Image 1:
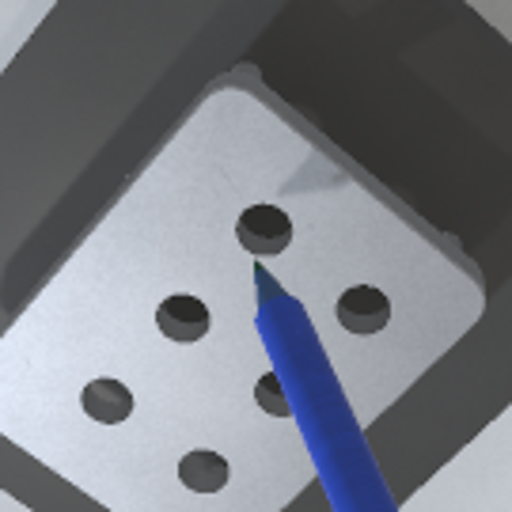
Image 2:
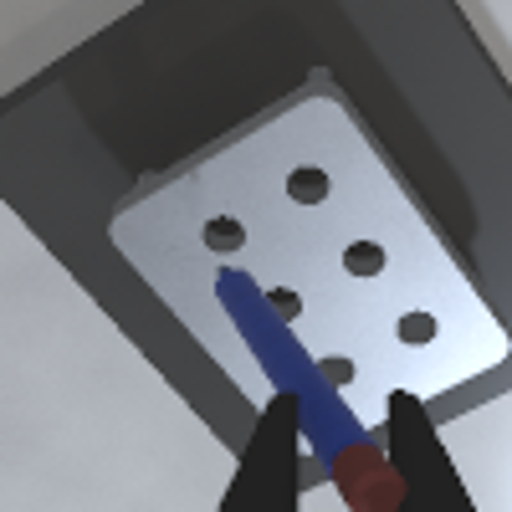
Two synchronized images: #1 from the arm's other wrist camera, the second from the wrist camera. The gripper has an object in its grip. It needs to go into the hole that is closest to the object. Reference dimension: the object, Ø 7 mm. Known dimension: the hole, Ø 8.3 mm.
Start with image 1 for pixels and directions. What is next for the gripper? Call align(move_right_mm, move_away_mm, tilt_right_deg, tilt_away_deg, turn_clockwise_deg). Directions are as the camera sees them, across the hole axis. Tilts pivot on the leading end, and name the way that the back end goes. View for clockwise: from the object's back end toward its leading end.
align(0.4, -0.2, -21, -7, 0)
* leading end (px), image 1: (255, 261)
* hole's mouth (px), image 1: (264, 230)
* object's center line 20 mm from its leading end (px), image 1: (293, 347)
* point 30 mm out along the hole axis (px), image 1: (246, 324)
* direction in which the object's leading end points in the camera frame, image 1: [-0.29, -0.65, 0.70]
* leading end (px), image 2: (220, 266)
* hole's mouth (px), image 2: (223, 235)
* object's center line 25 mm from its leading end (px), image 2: (249, 308)
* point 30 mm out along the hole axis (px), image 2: (212, 326)
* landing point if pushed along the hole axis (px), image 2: (224, 237)
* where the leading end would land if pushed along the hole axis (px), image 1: (261, 231)
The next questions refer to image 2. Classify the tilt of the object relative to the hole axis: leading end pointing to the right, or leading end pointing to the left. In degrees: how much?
13 deg left
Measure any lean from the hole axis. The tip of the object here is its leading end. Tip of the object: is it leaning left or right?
Left.
